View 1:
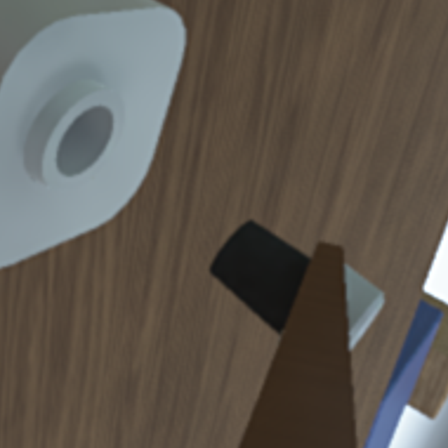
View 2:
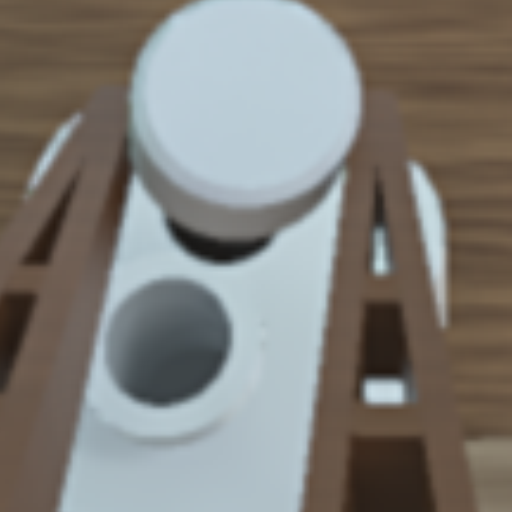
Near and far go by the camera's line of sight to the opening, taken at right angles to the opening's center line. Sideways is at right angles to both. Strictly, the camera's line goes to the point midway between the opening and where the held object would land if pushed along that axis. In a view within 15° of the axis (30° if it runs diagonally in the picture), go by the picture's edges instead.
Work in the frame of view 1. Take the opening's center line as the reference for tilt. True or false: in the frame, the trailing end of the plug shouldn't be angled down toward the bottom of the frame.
True
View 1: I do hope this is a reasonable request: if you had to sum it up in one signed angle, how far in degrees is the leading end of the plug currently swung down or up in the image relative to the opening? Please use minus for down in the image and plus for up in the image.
+8°
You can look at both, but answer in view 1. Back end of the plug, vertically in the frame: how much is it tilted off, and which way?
8°, down
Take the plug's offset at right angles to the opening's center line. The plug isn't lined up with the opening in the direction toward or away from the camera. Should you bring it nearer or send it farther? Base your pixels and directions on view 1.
Nearer
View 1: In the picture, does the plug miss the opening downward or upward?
It misses downward in the picture.
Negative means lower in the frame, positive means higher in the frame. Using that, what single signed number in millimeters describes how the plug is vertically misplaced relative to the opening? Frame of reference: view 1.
-3.4 mm
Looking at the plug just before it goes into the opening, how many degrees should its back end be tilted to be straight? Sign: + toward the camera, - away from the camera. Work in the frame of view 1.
+7°
